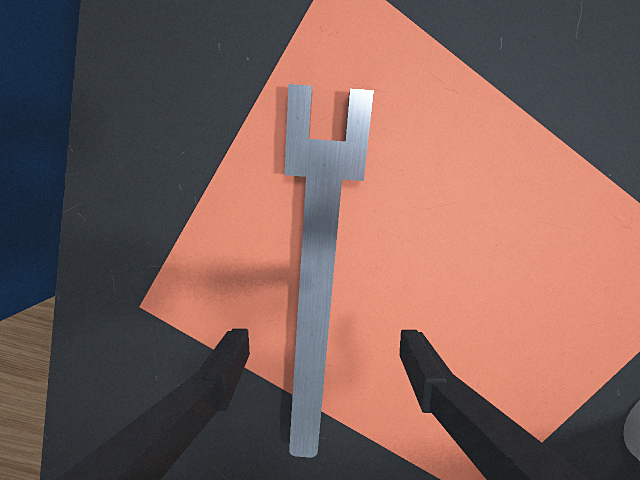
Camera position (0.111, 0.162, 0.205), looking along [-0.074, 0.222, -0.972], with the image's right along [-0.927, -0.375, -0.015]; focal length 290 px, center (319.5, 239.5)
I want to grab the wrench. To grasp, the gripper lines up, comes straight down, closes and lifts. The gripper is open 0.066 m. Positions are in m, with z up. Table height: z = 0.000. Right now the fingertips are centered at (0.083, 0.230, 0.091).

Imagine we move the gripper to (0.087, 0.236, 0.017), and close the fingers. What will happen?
The fingers miss it, and close on air.

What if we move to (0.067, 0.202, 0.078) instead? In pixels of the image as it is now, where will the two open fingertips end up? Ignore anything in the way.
(307, 287) and (450, 287)

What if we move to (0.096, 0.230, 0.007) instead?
(262, 268) and (353, 268)

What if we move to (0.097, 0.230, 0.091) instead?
(219, 331) and (371, 331)

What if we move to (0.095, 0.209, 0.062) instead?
(254, 269) and (381, 269)

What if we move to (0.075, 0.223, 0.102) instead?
(268, 349) and (433, 350)

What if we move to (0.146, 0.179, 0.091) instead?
(138, 176) and (309, 176)

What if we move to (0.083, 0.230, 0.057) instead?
(264, 306) and (384, 306)

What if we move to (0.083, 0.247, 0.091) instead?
(236, 373) and (382, 374)
